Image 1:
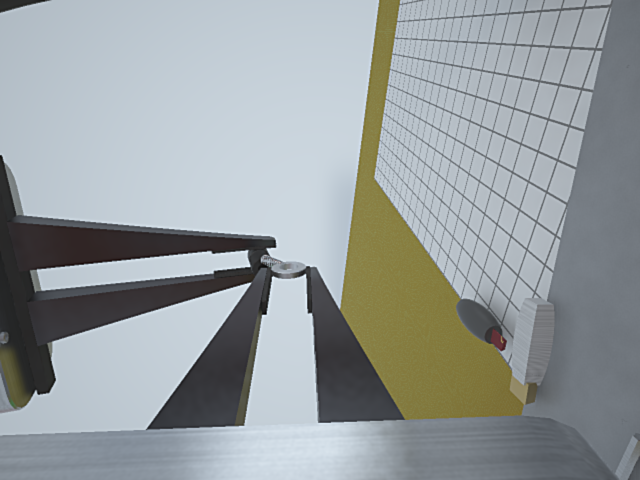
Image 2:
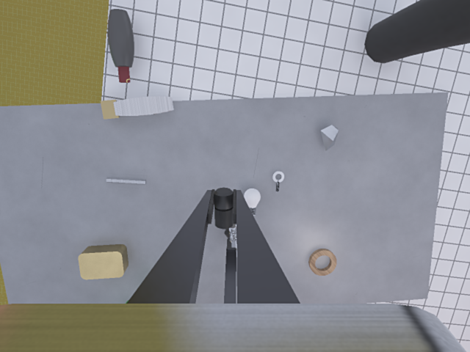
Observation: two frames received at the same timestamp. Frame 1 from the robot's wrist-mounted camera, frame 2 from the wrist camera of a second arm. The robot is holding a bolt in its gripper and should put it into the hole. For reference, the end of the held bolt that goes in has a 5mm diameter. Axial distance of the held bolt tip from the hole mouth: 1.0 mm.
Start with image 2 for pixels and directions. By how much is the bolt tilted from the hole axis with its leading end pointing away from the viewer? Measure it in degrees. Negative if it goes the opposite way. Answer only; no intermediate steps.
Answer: -23

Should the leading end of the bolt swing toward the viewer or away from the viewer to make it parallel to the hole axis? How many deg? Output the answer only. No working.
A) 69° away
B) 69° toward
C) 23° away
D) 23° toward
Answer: C
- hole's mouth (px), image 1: (263, 268)
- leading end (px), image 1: (264, 259)
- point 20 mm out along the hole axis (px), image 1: (269, 283)
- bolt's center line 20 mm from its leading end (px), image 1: (286, 268)
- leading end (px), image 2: (232, 225)
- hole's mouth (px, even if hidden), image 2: (224, 224)
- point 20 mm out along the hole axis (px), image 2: (224, 251)
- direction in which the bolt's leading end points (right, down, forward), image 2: [-0.04, -0.73, -0.68]
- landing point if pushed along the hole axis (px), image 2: (232, 224)
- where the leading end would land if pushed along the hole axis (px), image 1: (264, 258)

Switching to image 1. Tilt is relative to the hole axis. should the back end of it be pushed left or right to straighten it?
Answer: left

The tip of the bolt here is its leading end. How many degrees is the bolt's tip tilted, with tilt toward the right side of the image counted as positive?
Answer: -22°
